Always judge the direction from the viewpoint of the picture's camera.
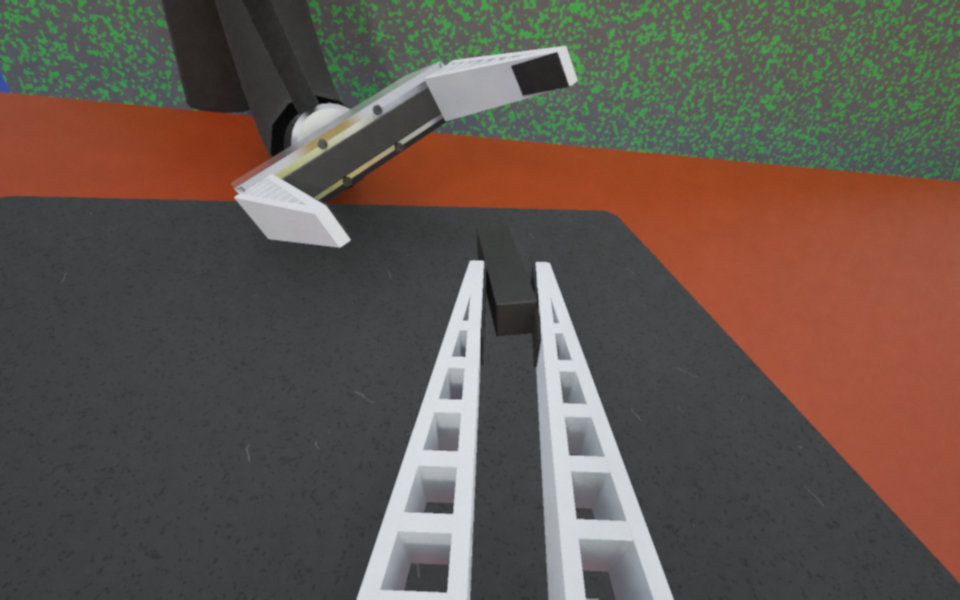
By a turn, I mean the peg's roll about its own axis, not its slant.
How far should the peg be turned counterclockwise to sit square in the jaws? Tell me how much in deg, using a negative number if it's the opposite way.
-2
